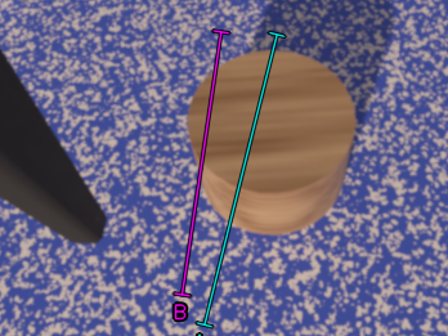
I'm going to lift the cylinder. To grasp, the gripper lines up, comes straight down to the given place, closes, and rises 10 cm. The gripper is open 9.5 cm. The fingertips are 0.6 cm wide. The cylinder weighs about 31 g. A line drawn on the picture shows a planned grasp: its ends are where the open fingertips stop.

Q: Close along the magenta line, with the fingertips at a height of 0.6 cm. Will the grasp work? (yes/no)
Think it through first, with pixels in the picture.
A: Open fingertips: [182, 294] and [221, 32]
Way in: clear.
The fingers overlap it by 2.4 cm from their tips.
They only catch its edge, so the first finger pushes it aside.
Answer: no
